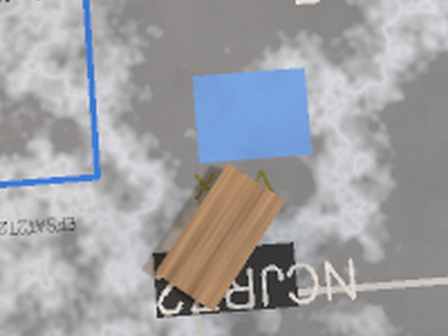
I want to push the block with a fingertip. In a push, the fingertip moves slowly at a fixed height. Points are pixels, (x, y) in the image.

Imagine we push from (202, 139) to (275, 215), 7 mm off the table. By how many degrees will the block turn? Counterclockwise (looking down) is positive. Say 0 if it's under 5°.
-52
